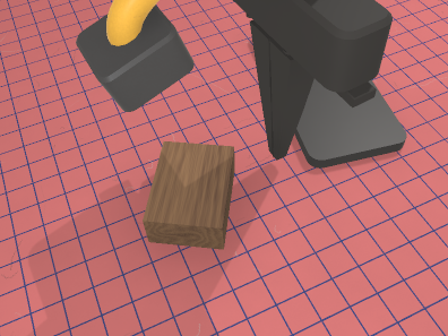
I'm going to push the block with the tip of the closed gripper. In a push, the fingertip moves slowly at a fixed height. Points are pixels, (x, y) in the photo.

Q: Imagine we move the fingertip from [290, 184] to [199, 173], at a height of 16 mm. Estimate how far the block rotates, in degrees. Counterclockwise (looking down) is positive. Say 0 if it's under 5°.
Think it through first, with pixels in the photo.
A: In the photo, it goes mostly left.
The center of mass is at [192, 193].
The push's line passes above the center of mass.
Pushing left, above the center of mass, turns it counterclockwise.
Answer: 31
